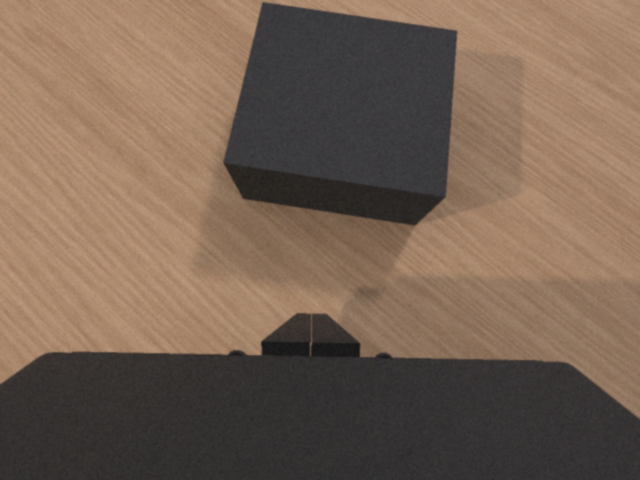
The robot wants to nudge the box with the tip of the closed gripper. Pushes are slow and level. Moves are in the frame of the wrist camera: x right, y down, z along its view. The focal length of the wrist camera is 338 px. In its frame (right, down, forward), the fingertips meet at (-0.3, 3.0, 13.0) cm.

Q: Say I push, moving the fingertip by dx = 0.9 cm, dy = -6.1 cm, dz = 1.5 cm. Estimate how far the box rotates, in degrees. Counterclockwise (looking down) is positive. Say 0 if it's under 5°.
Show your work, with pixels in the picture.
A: The push goes from (311, 317) to (334, 167).
In the picture, it goes mostly up.
The center of mass is at (343, 120). Projected to the push's height, it's at (342, 125).
The push's line passes through the center of mass.
Pushing up, through the center of mass, slides it with almost no turn.
Answer: 0

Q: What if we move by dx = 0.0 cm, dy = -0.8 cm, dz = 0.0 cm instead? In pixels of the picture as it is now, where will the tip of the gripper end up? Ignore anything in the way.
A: (311, 297)

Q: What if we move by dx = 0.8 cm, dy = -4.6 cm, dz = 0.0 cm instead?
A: (332, 196)
